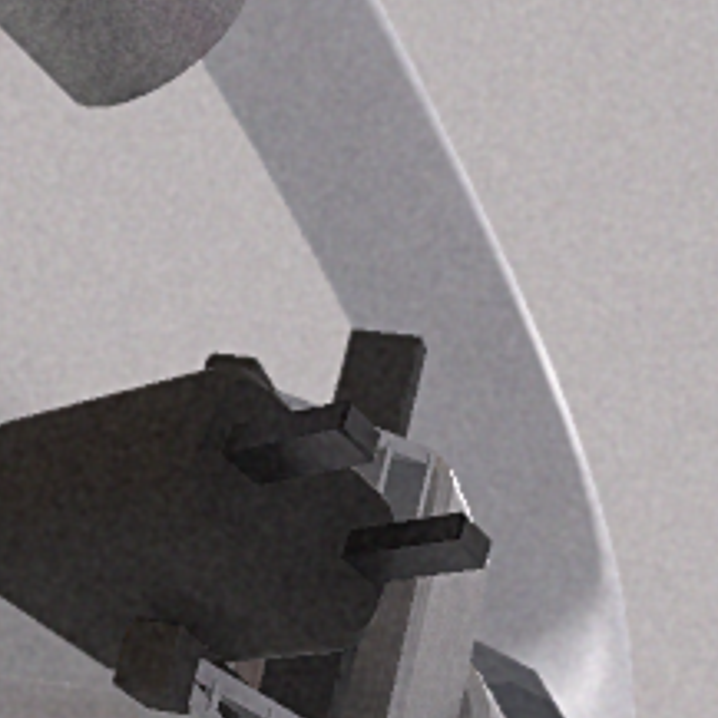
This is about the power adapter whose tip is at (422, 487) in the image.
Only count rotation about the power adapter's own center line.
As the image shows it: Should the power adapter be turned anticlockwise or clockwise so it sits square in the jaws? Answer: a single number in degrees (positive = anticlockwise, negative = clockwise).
10
